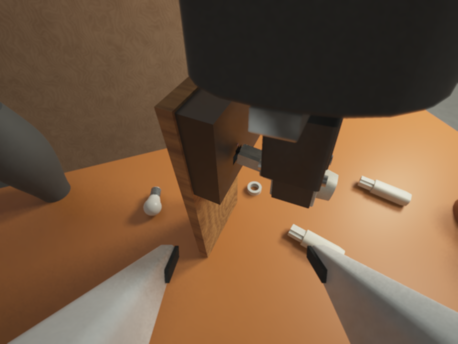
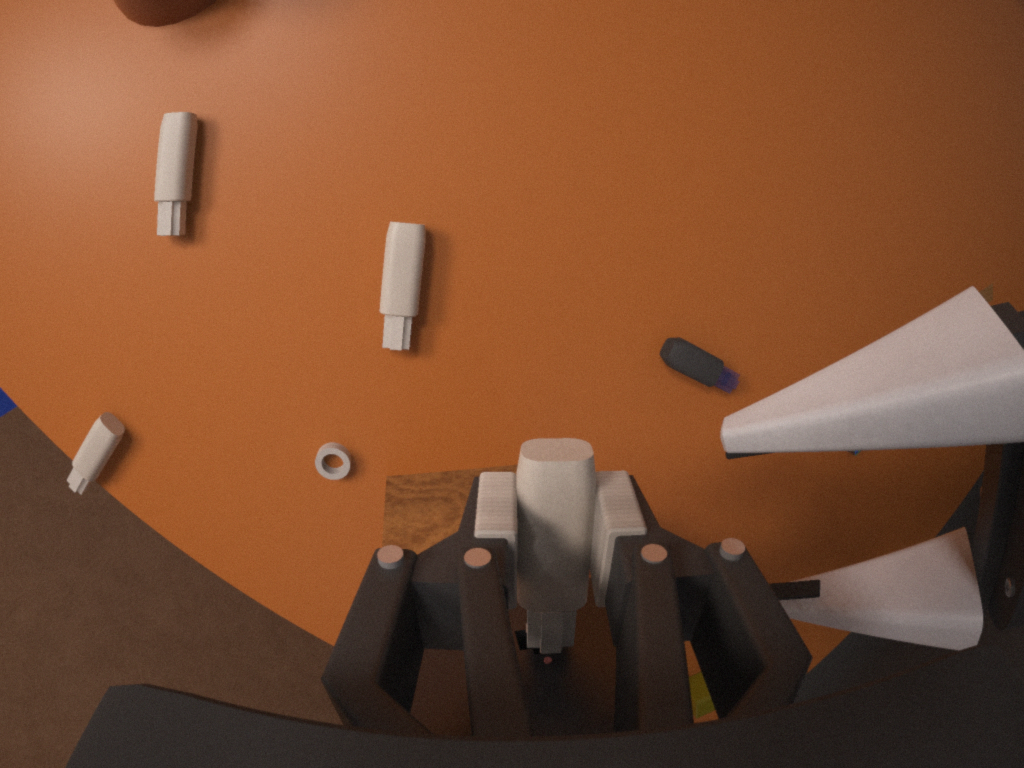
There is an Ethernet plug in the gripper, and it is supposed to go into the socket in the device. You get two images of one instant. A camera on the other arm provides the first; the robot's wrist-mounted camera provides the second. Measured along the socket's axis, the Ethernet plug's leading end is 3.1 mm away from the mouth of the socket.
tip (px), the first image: x=240, y=153
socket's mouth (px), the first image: x=237, y=154
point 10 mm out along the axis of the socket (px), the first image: x=252, y=159
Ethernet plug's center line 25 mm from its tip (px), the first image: x=281, y=168
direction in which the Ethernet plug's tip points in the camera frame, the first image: [-0.90, -0.36, 0.26]
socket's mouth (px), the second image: x=540, y=637
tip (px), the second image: x=549, y=638
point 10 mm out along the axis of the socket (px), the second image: x=540, y=611
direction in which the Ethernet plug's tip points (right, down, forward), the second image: [0.01, 0.96, 0.27]
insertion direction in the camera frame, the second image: [0.02, 0.95, 0.32]
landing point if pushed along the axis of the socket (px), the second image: x=549, y=646
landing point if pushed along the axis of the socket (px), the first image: x=236, y=151
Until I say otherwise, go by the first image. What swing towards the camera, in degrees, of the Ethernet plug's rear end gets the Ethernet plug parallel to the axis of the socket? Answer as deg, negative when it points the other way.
1
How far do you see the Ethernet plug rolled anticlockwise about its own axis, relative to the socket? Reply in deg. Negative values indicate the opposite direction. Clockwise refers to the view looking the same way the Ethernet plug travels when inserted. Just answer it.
-11
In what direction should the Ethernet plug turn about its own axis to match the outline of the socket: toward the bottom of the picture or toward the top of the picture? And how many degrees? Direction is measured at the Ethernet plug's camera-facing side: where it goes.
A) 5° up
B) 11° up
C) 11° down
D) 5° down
C
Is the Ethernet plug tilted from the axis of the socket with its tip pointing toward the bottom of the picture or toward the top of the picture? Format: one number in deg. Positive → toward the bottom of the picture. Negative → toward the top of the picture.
-2
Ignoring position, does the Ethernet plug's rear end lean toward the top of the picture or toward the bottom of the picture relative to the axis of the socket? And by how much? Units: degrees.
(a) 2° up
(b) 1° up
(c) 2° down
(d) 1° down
c
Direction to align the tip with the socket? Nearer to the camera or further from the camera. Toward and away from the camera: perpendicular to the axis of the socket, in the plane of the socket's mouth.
further
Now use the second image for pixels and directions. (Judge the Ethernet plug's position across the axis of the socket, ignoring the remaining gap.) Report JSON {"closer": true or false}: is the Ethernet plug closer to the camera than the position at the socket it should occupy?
{"closer": true}
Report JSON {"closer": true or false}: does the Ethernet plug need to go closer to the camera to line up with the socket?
{"closer": false}
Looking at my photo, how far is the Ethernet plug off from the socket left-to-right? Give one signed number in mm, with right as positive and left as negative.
+2.5 mm
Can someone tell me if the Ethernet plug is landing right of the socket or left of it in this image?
It's landing right of it.
